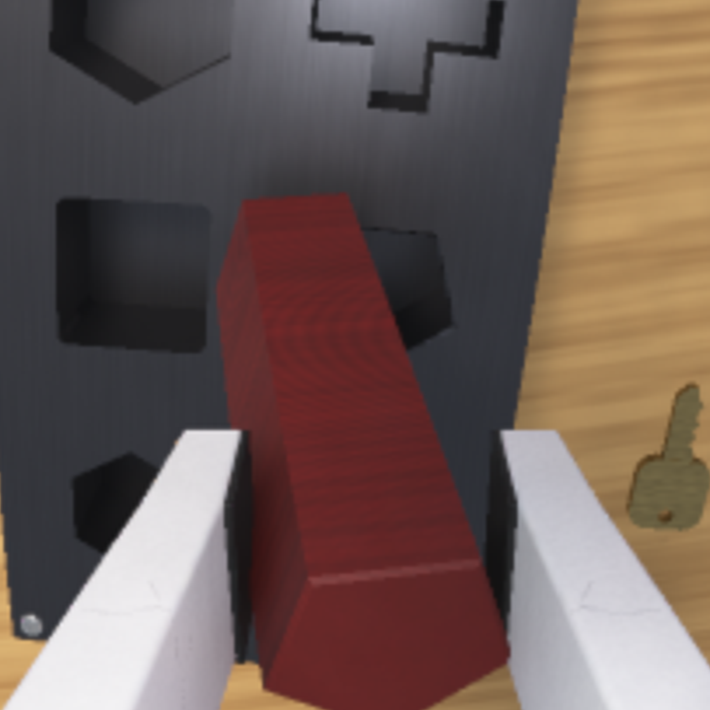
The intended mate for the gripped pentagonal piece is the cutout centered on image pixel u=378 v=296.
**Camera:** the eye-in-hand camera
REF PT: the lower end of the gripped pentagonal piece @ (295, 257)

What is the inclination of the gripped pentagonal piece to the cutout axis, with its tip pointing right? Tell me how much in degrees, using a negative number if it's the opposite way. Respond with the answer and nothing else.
-11.1
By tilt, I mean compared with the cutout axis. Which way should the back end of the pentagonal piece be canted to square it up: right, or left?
It should be canted left.
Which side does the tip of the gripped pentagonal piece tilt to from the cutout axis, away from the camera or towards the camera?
Towards
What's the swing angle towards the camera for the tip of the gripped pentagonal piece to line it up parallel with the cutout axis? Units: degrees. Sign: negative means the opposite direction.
-10.6
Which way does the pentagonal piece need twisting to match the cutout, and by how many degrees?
Clockwise, 5.4°
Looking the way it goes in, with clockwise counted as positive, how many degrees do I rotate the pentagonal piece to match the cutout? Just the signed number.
+5.4
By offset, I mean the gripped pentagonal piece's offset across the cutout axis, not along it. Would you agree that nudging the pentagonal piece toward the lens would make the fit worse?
Yes
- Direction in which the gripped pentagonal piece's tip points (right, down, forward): [-0.17, -0.62, 0.77]
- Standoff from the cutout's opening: 9.9 mm
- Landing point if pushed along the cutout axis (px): (299, 243)
